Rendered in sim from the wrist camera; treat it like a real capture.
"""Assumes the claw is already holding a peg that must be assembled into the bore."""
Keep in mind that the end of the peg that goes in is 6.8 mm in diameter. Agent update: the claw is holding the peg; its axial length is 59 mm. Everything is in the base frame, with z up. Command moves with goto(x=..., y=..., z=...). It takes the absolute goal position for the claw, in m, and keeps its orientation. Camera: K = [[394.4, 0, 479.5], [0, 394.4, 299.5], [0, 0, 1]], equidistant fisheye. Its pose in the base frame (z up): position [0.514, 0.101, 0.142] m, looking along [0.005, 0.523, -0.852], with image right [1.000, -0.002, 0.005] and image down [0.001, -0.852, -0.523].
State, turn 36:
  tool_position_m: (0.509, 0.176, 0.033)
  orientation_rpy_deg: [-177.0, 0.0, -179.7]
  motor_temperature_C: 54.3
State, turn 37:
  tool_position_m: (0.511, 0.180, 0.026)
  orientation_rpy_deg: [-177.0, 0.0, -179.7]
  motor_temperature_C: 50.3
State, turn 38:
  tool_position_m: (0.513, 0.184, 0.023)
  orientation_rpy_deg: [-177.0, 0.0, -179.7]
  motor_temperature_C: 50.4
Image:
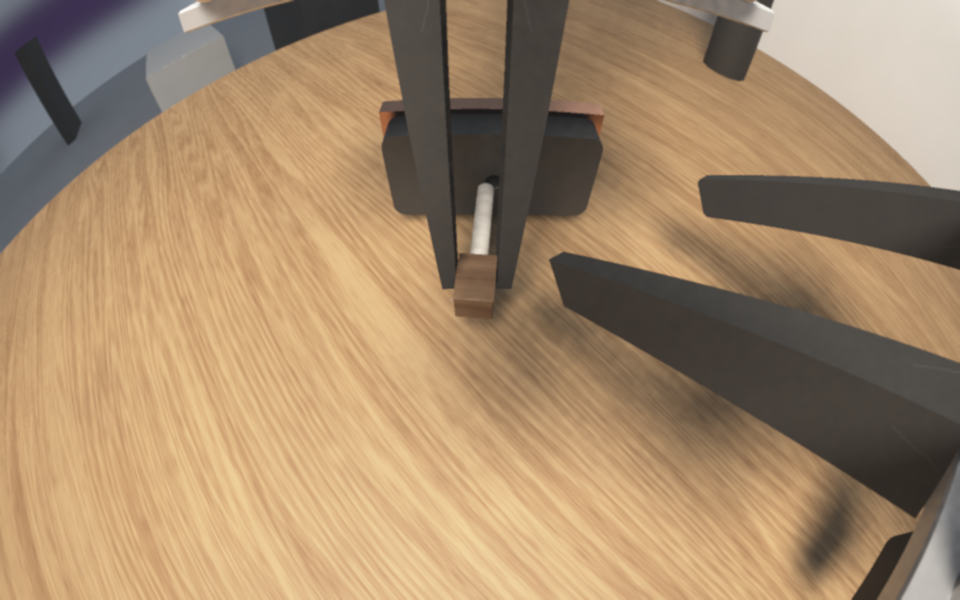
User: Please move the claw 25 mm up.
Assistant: goto(x=0.513, y=0.184, z=0.048)

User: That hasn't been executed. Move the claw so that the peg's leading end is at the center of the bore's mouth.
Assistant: goto(x=0.517, y=0.188, z=0.023)

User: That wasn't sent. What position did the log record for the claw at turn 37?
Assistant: (0.511, 0.180, 0.026)

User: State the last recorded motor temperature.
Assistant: 50.4 C
